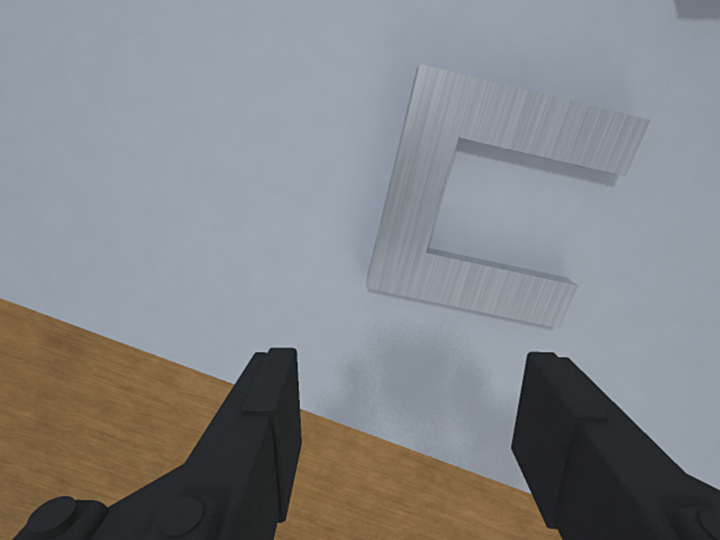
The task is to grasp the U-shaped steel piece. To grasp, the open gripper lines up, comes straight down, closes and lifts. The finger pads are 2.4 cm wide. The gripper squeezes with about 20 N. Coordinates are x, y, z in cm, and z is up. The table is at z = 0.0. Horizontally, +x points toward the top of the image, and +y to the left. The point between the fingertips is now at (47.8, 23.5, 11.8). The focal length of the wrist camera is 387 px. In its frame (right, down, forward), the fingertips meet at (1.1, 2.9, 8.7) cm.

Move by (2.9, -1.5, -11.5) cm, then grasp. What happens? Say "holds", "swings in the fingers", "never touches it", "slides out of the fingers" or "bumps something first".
holds

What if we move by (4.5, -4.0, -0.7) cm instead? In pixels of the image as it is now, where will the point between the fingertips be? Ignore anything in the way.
(613, 195)

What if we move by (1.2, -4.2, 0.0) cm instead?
(606, 355)
